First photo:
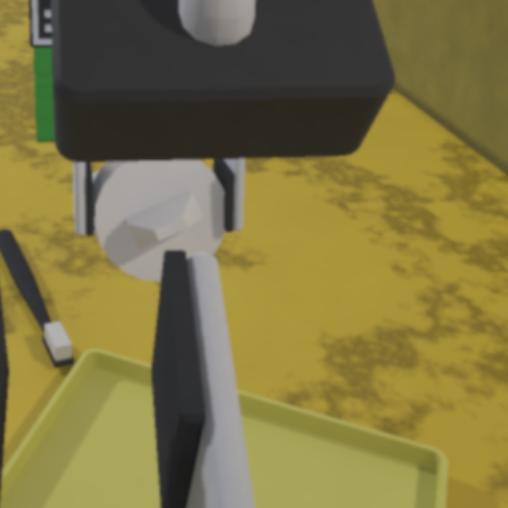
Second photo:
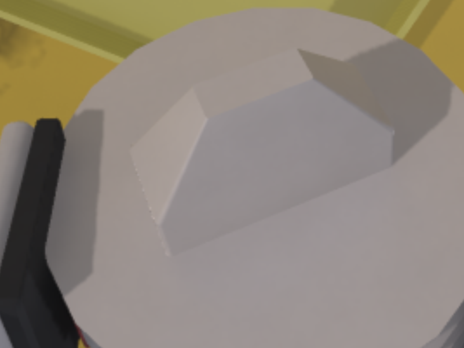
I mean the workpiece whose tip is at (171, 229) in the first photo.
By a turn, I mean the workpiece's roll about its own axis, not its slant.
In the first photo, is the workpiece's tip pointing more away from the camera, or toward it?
Toward
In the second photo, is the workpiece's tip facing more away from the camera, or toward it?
Toward
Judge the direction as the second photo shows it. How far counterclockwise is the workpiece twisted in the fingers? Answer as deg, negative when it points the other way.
22
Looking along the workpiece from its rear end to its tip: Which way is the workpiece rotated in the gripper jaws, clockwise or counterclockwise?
Clockwise
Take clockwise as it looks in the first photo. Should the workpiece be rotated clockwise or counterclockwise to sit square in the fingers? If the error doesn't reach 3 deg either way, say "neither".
Clockwise
